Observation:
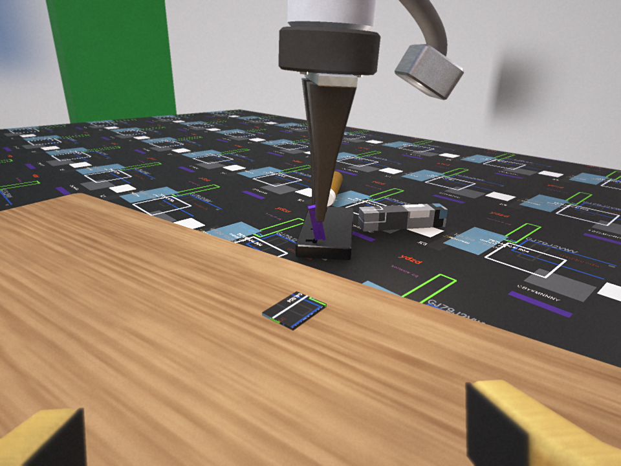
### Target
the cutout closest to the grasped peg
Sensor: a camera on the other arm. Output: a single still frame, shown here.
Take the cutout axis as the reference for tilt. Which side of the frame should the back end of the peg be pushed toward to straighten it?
Right

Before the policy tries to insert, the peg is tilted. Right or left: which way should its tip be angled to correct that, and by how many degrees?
Left, 10 degrees

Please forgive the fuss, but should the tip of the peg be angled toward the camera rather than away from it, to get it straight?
Yes

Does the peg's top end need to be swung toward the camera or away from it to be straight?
The top end needs to be swung away from the camera.

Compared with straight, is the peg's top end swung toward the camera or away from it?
The top end is swung toward the camera.

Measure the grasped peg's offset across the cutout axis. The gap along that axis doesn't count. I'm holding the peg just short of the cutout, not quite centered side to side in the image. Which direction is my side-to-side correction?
Leftward.
